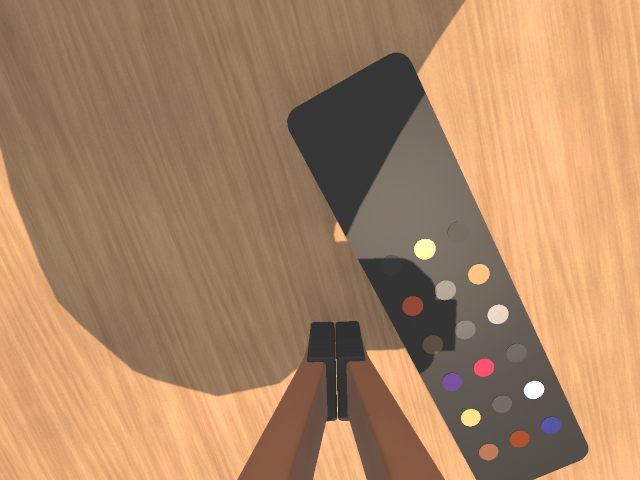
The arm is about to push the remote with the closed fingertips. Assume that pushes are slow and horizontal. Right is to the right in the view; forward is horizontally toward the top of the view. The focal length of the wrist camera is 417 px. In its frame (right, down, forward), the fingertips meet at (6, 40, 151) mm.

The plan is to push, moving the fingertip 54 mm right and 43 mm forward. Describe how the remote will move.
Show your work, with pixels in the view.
The push goes from (335, 348) to (498, 233).
In the view, it goes mostly right.
The center of mass is at (443, 291).
The push's line passes above the center of mass.
Pushing right, above the center of mass, turns it clockwise.
Answer: It slides, and turns clockwise by about 25° (seen from above).
